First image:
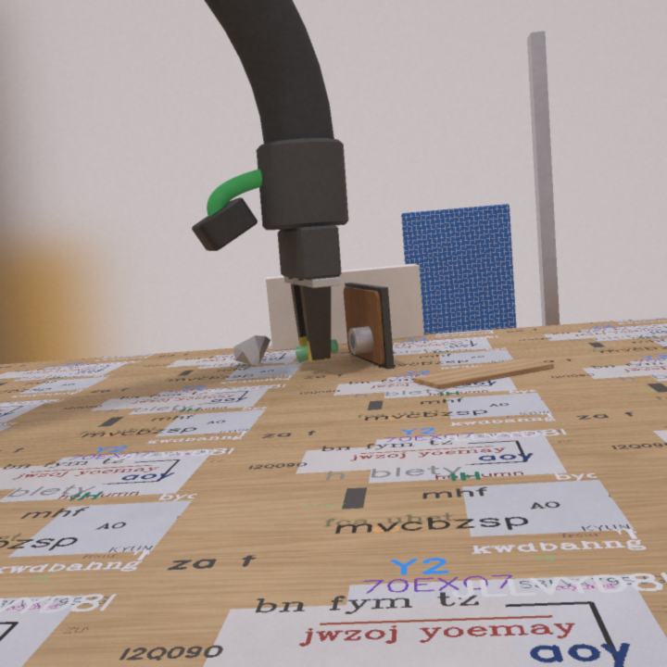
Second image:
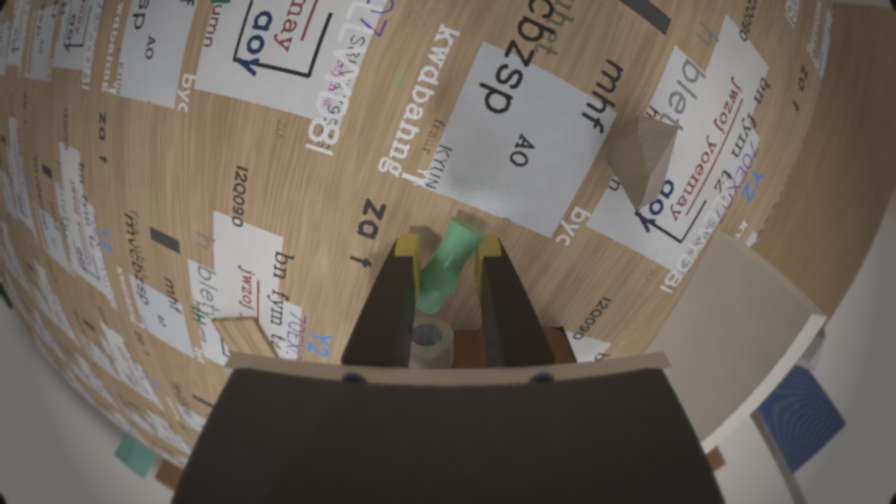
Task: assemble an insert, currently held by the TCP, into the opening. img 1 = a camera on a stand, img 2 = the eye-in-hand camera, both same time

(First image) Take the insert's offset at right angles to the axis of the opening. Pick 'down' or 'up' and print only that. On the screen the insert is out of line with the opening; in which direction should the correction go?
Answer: up
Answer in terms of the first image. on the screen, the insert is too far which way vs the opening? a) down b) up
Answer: a
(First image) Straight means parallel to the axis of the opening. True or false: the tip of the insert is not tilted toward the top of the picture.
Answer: False
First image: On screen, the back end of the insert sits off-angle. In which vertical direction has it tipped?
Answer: Down
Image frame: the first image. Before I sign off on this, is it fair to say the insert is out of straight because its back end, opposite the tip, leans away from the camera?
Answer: Yes
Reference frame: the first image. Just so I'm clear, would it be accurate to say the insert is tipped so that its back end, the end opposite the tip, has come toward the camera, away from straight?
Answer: No
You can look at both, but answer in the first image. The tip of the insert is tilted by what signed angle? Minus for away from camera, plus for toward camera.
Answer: +30°
